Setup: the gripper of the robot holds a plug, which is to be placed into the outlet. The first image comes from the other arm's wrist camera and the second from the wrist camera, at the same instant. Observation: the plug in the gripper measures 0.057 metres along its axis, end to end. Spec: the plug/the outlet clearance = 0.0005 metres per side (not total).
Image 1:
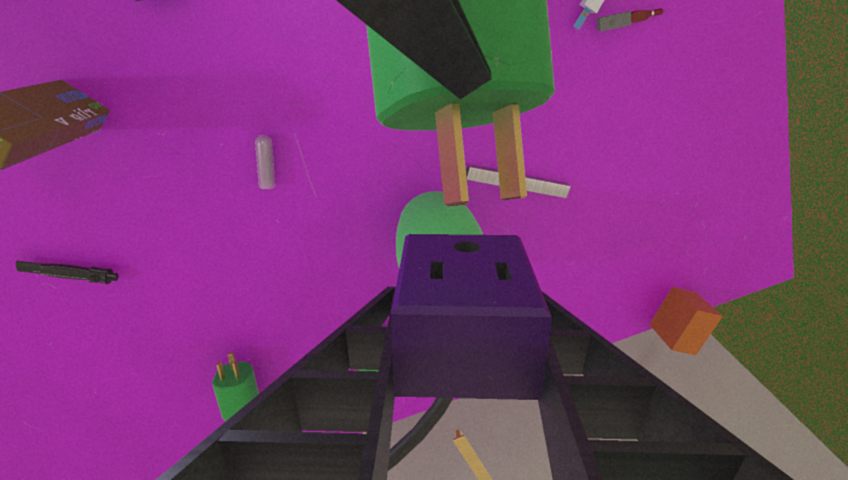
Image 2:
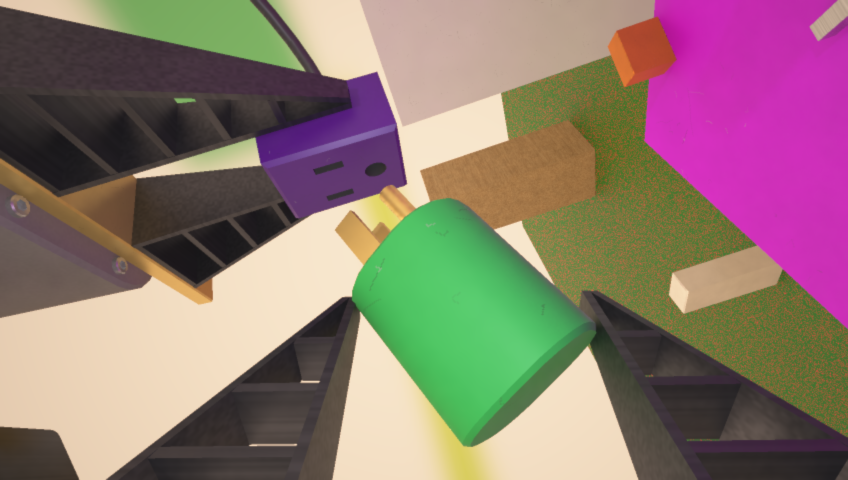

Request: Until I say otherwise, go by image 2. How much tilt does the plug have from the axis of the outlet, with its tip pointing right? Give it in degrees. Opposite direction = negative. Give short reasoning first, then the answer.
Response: Tip at [371, 209]
50 mm back along its center line: [511, 362]
If it were straight, that would be at [435, 412]
The difference has a component of 86.1 px right
At about 4.95 px/mm, that's 86.1 / 4.95 = 17.4 mm
Its tail end leans asin(17.4 / 50) = 20° that way, so its tip points left
=> -20
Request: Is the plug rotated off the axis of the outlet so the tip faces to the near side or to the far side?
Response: far side
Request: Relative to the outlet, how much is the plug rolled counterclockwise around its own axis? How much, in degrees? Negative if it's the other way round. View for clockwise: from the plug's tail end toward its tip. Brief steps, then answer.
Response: Across its tip, its midline runs from [352, 234] to [392, 184]
Matched to the outlet, that would run from [344, 228] to [398, 192]
So it's rolled about 29° counterclockwise
=> 29
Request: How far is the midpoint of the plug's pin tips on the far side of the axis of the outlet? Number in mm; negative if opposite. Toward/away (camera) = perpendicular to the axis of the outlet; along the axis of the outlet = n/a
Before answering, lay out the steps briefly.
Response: Image 2: tip at [371, 209], outlet at [353, 176]
Image 1: tip at [471, 203], outlet at [468, 258]
Let g be the gap along the axis, d the offset away from image 2's camera, and s the offset to the right in image 2
s ≈ 1.8 mm
In image 2 it looks 9.2 mm out along the axis: 0.81 g + 0.58 d - 0.01 s = 9.2
In image 1 it looks 0.1 mm across the axis (right is positive): 1.0 d - 0.05 s = 0.1
Solving: g = 11.2 mm, d = 0.2 mm
=> 0.2
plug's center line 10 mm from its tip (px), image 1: [466, 152]
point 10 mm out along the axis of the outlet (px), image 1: [470, 212]
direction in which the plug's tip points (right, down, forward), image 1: [0.10, 0.99, 0.05]
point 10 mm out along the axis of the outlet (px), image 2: [363, 207]
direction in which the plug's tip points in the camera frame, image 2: [-0.61, -0.64, 0.47]
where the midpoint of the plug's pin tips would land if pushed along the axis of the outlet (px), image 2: [360, 174]
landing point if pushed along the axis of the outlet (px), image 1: [469, 254]
